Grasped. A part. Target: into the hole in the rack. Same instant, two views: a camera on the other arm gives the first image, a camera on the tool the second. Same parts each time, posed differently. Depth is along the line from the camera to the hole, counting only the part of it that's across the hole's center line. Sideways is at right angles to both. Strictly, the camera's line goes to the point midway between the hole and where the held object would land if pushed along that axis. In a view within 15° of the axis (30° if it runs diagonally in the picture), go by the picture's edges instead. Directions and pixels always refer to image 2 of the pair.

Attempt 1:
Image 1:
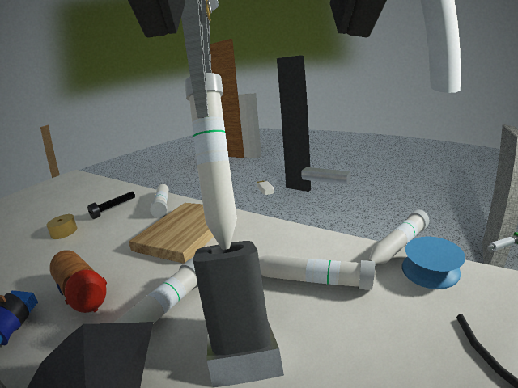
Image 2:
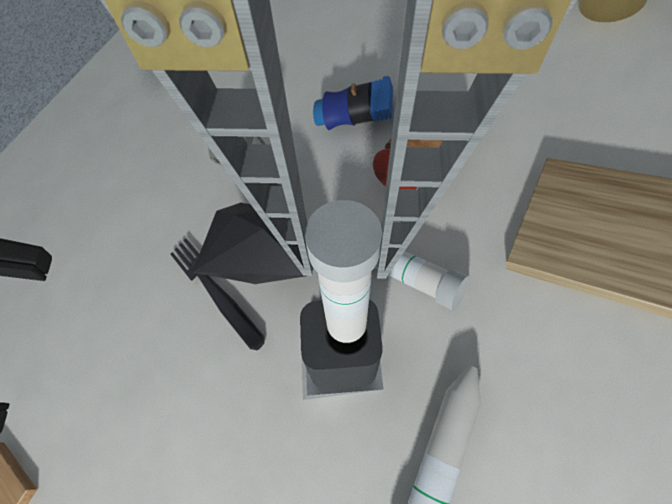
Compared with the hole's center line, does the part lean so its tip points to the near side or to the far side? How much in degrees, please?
0.0°
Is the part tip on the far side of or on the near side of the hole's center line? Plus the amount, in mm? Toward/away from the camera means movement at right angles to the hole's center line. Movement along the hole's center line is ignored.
0 mm
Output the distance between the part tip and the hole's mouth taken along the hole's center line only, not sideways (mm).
0 mm

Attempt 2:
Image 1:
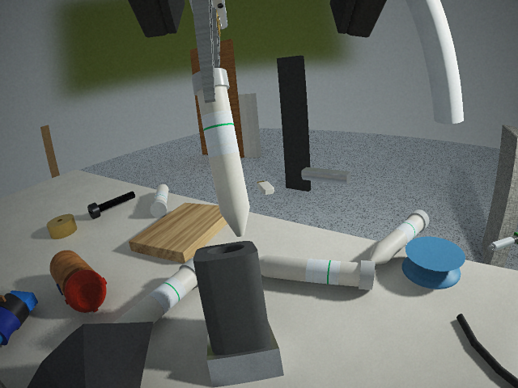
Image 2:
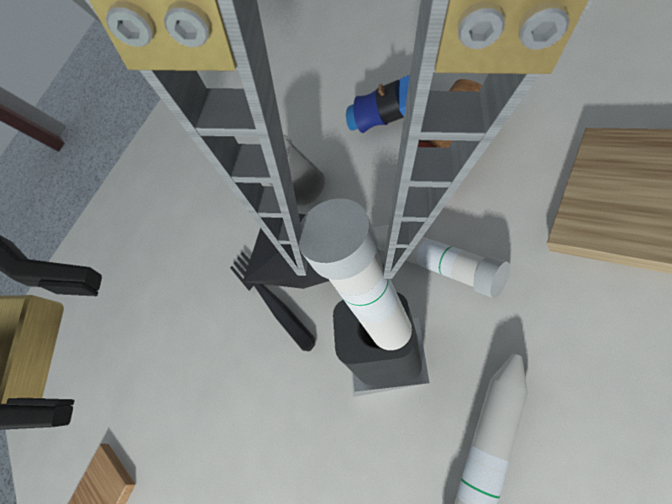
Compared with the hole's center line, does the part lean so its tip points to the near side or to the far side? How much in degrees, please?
Near side, 4.5°
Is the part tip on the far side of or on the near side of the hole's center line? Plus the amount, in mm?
Near side, 13 mm
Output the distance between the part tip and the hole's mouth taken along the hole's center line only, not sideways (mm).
5 mm

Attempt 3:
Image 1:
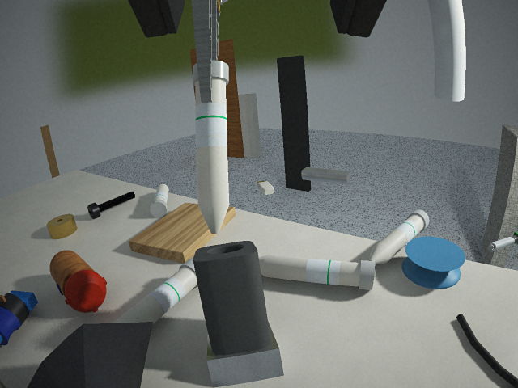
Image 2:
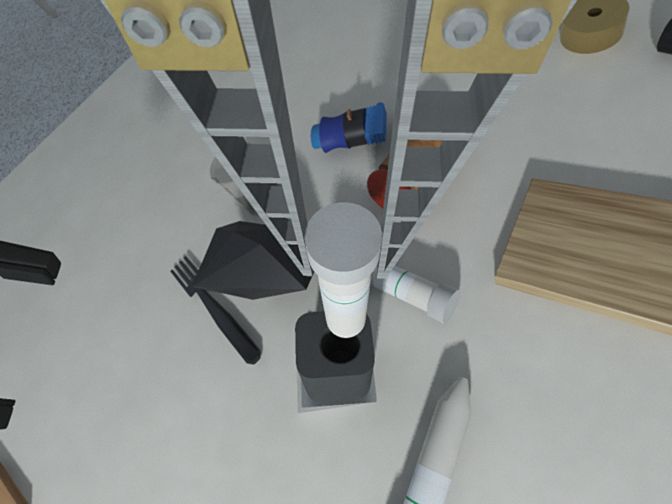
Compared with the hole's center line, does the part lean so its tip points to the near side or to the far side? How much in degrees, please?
Far side, 5.8°
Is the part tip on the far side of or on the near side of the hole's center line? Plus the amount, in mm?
Far side, 5 mm
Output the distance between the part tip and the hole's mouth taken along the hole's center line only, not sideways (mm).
10 mm

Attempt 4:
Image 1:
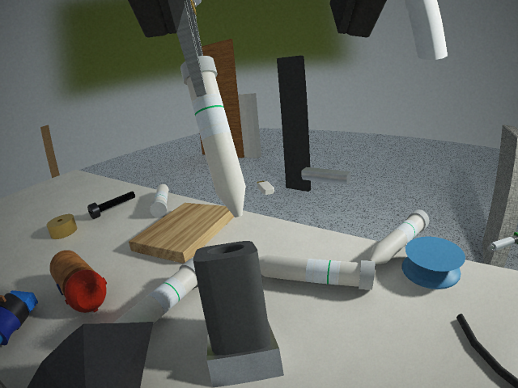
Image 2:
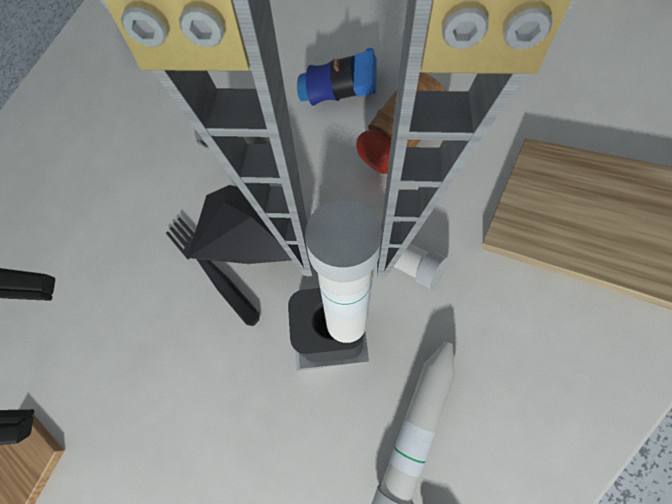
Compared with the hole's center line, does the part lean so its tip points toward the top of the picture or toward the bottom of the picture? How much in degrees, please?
Down, 7.7°
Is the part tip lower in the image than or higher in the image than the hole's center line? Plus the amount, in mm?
Lower, 10 mm
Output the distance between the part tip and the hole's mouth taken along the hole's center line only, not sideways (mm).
17 mm
